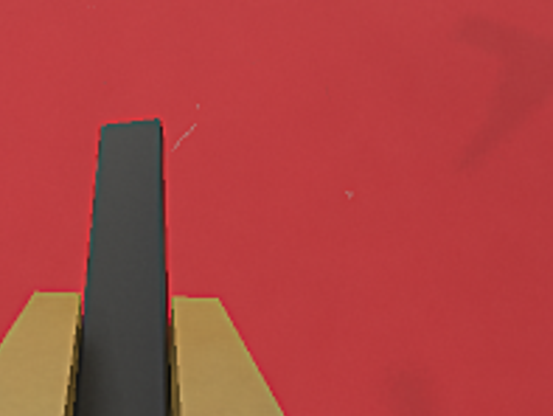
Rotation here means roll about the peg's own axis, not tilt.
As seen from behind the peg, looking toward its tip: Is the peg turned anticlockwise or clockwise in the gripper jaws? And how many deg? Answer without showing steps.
9.5° anticlockwise
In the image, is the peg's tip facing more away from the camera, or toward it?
Away
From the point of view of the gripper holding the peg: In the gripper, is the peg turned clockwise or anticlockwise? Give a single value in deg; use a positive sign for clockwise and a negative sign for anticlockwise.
-9.5
